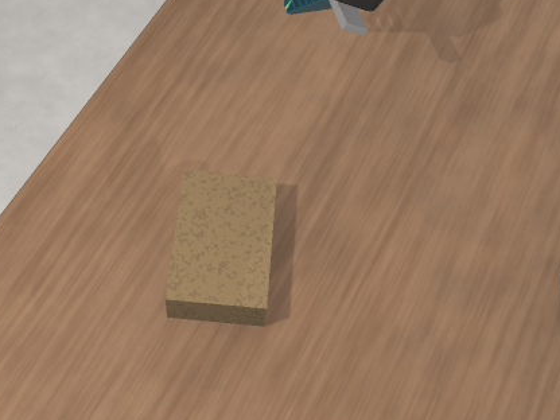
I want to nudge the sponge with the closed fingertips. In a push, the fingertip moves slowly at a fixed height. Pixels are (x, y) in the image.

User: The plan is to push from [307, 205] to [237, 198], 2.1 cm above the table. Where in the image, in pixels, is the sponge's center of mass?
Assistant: [223, 246]

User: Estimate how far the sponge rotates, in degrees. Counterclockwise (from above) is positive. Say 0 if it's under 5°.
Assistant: 20
